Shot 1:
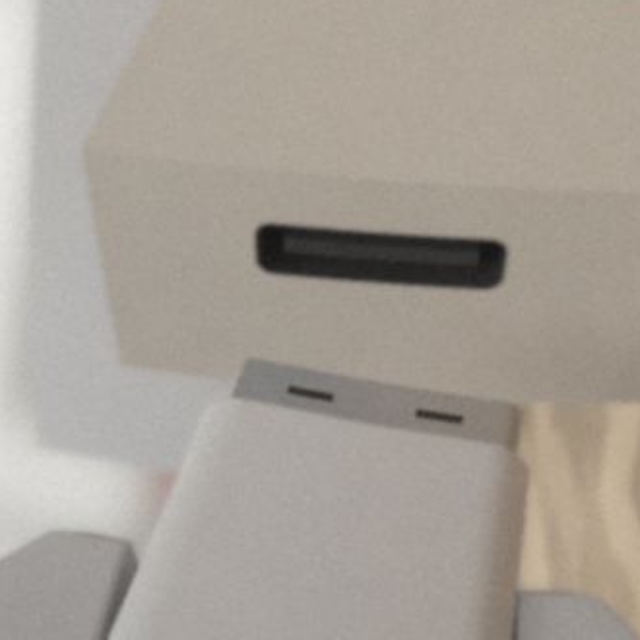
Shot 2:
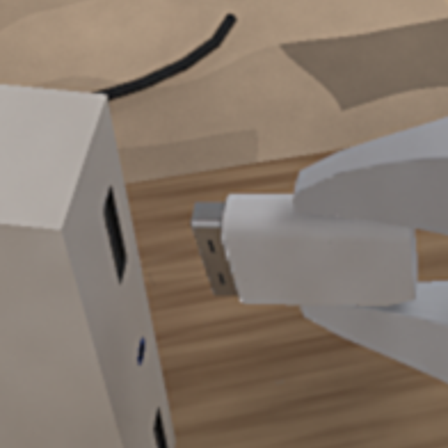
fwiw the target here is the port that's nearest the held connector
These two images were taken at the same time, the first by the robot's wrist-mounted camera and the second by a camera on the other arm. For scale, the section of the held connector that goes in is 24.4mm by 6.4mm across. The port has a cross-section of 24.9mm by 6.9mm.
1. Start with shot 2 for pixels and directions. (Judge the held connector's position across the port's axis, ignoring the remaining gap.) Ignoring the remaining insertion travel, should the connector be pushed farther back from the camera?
No.
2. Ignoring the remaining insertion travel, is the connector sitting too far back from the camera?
Yes.
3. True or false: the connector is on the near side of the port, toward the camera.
False
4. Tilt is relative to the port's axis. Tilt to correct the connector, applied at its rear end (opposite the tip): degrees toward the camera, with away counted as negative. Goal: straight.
-5°
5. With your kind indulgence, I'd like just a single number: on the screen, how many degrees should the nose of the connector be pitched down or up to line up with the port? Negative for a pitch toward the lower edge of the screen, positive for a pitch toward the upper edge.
+5°
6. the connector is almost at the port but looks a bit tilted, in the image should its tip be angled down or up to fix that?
its tip should be angled up.
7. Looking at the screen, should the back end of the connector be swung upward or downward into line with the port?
downward
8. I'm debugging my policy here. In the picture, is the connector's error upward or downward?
Downward
